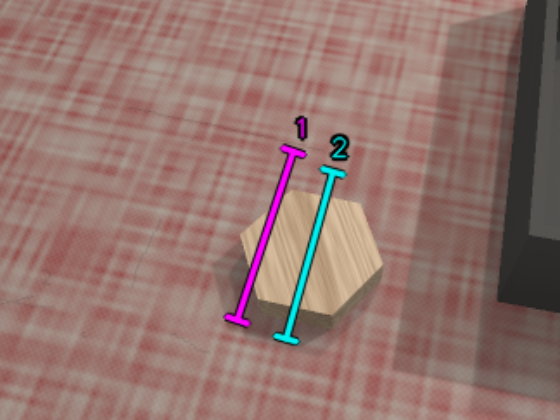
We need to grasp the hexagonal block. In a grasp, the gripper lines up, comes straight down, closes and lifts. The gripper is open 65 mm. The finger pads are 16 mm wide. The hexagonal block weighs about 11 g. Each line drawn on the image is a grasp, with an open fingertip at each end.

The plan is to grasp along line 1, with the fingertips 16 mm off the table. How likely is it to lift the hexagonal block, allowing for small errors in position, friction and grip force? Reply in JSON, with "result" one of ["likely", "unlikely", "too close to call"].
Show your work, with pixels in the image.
Open fingertips: (237, 320) and (293, 151)
Way in: clear.
Between the pads: nothing. They close 4 mm short of it.
Answer: {"result": "unlikely"}
